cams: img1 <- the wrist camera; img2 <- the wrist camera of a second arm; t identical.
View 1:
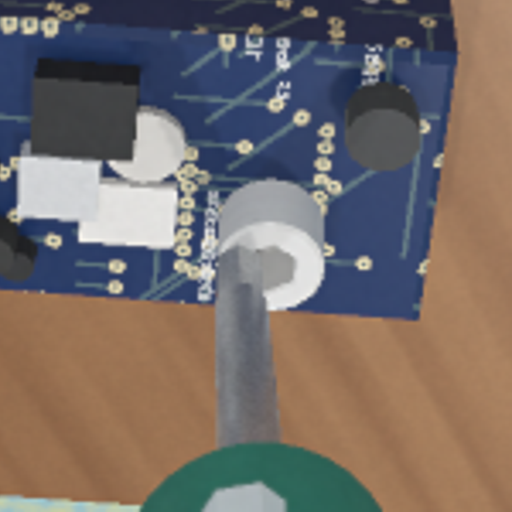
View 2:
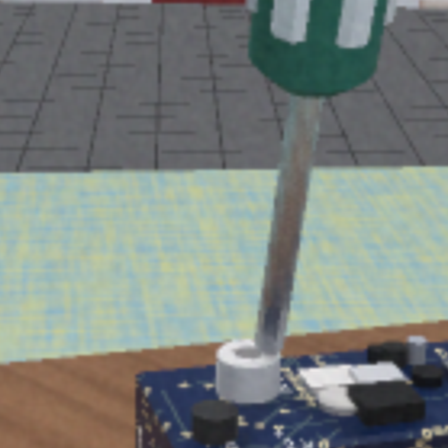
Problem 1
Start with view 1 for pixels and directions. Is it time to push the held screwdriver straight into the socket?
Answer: No. Swing the held screwdriver's tail end 2.6° to the left and 20.9° away from the viewer, pivoting on its tip. Turn it 5.3° clockwise, as seen from its tail end. Shift the held screwdriver 2.8 mm to the right and 0.8 mm away from the viewer. Then slide it straight in.
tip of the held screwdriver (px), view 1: (238, 267)
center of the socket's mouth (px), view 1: (269, 269)
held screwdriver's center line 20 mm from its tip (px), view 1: (244, 357)
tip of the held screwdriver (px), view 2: (268, 346)
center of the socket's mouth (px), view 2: (249, 351)
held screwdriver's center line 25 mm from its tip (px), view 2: (287, 221)
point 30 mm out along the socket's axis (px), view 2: (254, 164)
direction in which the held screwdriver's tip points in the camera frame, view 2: [-0.10, 0.77, 0.63]
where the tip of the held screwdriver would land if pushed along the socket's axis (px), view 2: (268, 351)
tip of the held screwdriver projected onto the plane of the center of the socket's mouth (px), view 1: (239, 261)
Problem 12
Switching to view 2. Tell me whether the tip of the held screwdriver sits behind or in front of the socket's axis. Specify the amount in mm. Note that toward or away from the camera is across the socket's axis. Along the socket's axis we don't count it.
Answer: 0.2 mm behind
